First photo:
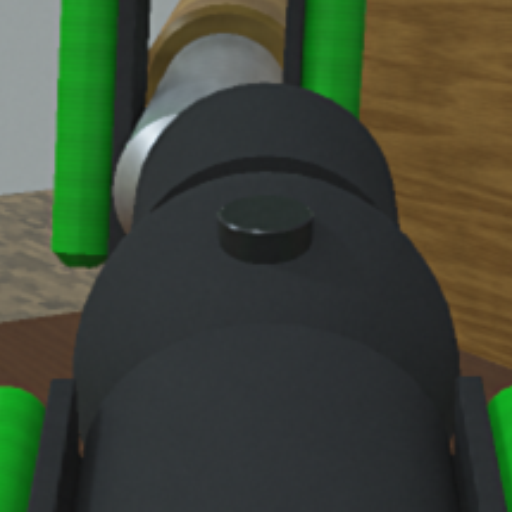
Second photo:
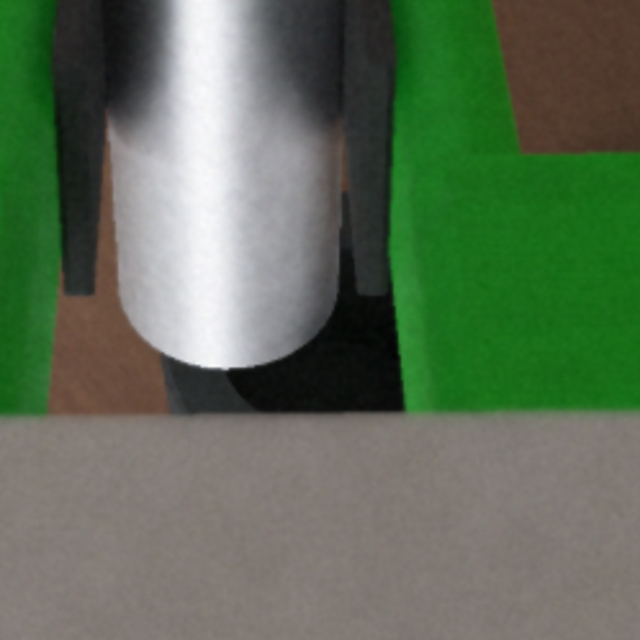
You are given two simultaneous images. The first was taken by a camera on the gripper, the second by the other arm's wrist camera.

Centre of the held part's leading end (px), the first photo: (265, 206)
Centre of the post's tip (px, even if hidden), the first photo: (191, 198)
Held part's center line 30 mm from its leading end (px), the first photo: (266, 448)
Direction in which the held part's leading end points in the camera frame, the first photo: [-0.01, -0.52, 0.85]
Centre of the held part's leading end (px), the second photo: (328, 330)
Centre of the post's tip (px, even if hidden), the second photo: (229, 307)
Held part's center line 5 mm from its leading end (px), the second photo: (331, 383)
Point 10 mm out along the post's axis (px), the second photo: (231, 446)
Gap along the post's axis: 1.5 mm
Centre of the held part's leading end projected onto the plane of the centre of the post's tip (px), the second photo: (329, 308)
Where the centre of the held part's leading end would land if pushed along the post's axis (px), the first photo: (266, 201)
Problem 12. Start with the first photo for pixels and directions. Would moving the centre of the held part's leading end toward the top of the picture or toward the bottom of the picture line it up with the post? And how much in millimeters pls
Up, 0.1 mm
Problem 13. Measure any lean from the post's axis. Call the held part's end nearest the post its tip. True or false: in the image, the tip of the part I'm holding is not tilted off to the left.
False
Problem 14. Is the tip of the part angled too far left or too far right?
Too far left
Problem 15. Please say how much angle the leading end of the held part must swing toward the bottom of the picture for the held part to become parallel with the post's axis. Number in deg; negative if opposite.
11
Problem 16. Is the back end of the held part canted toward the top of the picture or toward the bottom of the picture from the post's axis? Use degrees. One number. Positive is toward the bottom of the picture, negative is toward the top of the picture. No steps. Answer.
11
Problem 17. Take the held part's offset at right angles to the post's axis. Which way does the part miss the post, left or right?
right
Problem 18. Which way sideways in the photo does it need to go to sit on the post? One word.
left
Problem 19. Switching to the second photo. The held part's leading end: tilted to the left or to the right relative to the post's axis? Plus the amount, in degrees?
Left, 2 deg
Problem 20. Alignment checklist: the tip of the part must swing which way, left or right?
right
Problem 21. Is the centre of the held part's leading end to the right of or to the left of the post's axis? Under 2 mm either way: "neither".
Right
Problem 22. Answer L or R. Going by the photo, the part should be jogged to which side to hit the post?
L
